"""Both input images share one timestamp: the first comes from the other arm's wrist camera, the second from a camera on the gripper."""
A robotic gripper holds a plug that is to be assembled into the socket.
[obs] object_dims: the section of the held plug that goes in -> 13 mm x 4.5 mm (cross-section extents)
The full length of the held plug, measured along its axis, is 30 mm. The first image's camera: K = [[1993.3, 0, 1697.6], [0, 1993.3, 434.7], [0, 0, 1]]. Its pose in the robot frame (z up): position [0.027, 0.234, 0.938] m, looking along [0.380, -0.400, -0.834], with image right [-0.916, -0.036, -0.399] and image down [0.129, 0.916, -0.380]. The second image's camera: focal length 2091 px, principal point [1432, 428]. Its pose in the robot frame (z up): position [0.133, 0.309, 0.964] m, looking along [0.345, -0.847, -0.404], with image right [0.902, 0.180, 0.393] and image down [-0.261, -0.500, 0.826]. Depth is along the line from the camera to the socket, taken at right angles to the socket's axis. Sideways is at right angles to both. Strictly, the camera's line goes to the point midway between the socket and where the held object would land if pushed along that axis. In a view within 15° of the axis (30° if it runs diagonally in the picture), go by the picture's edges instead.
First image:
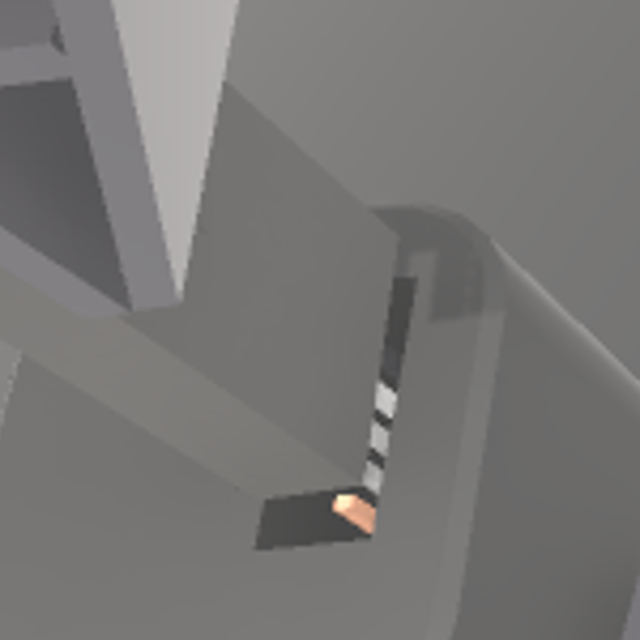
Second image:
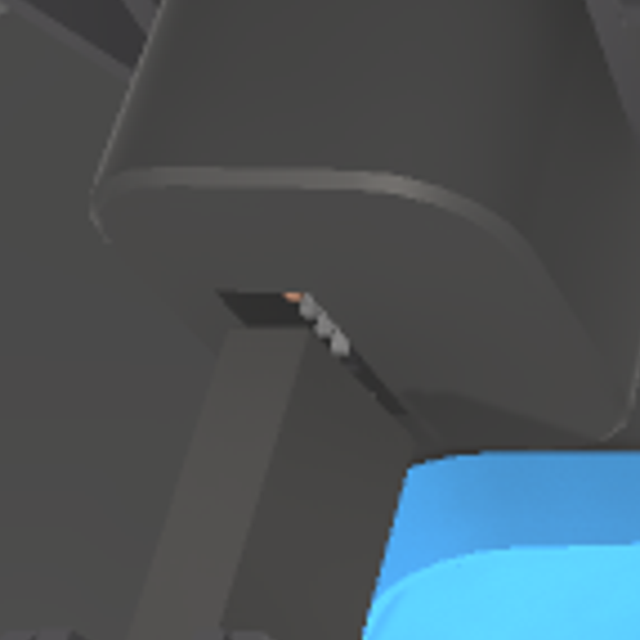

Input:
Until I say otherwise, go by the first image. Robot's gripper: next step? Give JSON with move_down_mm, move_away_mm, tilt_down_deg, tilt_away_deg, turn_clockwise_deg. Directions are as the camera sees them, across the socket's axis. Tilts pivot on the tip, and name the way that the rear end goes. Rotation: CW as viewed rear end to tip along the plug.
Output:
{"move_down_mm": 1.3, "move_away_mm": -1.2, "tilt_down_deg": 0, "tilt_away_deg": 0, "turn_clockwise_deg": 2}
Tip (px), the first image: [334, 366]
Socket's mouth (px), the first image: [338, 409]
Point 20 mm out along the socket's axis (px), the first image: [3, 165]
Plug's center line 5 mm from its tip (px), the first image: [264, 313]
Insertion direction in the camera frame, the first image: [0.00, 0.43, 0.90]
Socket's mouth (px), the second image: [316, 356]
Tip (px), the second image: [327, 383]
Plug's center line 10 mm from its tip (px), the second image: [280, 542]
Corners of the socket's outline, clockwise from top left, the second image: [214, 291], [307, 293], [409, 414], [324, 413]
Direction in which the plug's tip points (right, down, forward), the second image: [0.01, -0.88, 0.48]
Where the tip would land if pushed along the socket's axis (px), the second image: [331, 372]
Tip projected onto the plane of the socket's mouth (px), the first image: [344, 374]
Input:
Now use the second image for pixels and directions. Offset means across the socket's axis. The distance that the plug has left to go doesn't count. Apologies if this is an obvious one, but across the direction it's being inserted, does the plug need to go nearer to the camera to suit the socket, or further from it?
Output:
nearer
